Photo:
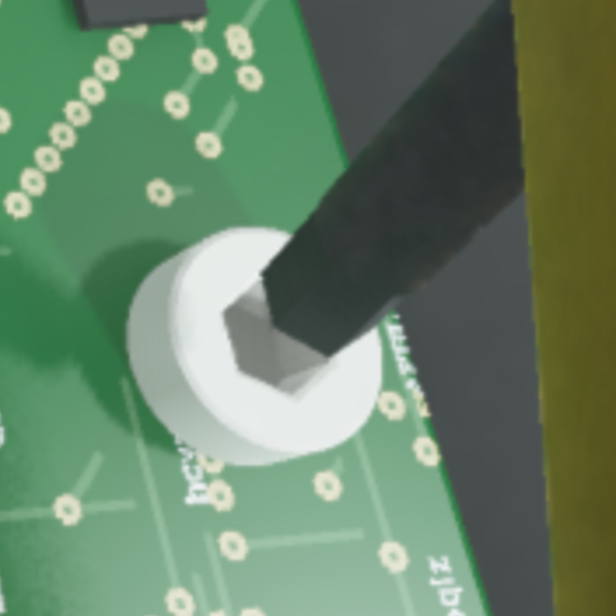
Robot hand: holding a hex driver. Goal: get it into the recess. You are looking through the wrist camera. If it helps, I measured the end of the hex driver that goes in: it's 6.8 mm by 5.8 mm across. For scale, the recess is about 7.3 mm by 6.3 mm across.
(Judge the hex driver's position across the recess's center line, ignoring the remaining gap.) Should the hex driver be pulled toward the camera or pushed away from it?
pushed
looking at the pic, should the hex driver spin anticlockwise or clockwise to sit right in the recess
anticlockwise
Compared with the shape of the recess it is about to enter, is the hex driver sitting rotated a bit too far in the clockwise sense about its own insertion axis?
Yes
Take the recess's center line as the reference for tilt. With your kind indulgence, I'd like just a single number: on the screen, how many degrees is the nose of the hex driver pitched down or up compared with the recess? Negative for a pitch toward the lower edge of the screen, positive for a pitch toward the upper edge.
-11°
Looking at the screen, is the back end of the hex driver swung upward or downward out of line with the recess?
upward
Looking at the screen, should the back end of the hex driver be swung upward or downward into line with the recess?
downward
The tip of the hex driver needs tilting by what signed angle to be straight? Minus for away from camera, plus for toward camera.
-6°
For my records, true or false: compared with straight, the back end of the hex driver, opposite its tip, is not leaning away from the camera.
False
